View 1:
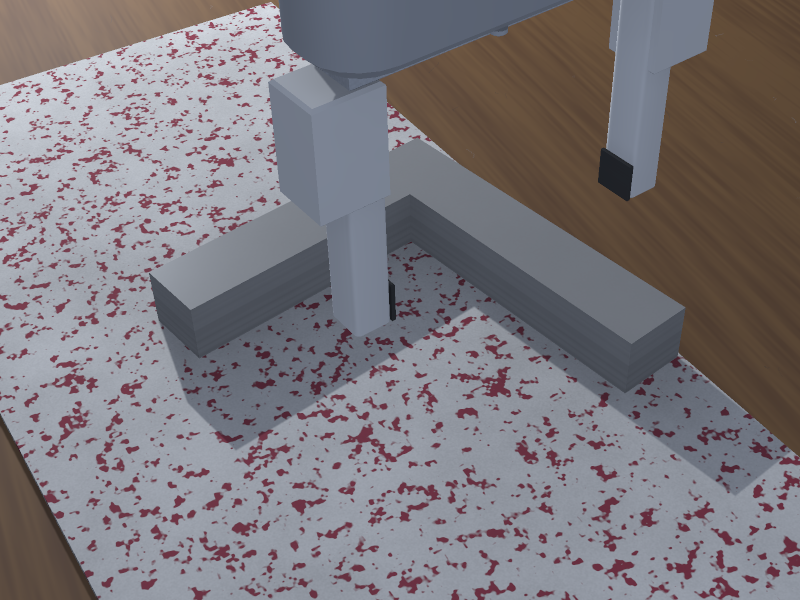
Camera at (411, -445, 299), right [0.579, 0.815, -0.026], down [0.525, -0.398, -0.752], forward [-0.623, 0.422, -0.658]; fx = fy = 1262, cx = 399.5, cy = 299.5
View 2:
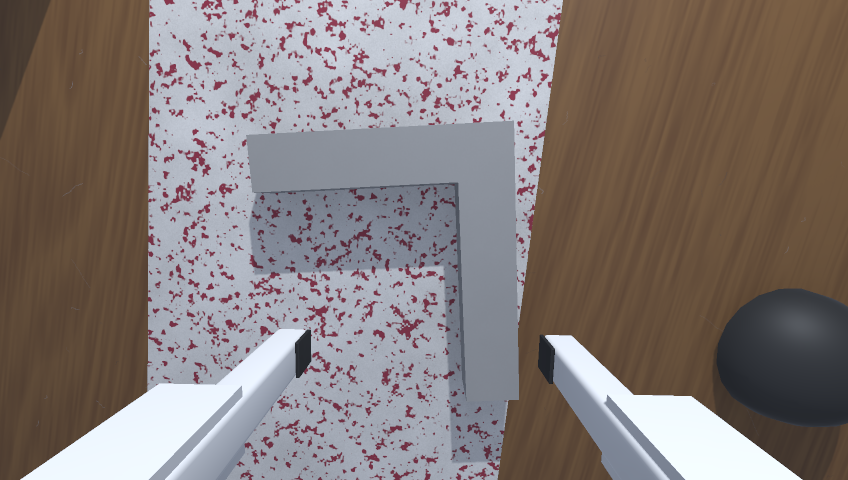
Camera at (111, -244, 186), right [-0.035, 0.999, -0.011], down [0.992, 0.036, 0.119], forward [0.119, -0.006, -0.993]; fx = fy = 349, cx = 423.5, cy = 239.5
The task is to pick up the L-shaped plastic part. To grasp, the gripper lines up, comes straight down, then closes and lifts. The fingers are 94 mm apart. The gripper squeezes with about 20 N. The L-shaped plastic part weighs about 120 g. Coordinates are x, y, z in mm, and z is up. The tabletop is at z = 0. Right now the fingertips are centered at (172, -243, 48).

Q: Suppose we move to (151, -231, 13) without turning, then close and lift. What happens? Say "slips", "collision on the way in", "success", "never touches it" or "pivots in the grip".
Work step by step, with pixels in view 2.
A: Open fingertips: (357, 276) and (543, 280)
Their height above the table: 13 mm
Way in: clear.
The fingers overlap it by 9 mm from their tips.
Width at the pads: 26 mm
Once gripped, the pads press on it head-on.
Weight: about 120 g
Center of mass: (432, 221), 39 mm horizontally from the middle of where it's gripped
The pads can hold that.
Answer: success

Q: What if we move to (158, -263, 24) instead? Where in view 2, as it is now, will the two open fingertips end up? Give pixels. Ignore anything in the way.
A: (285, 293) and (482, 298)

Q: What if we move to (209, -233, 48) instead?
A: (333, 428) and (554, 433)

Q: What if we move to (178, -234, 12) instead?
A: (351, 327) and (533, 331)

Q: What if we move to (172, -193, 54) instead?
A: (431, 356) and (669, 361)

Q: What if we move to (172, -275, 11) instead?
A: (273, 313) and (455, 317)

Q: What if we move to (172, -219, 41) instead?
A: (371, 340) and (589, 345)
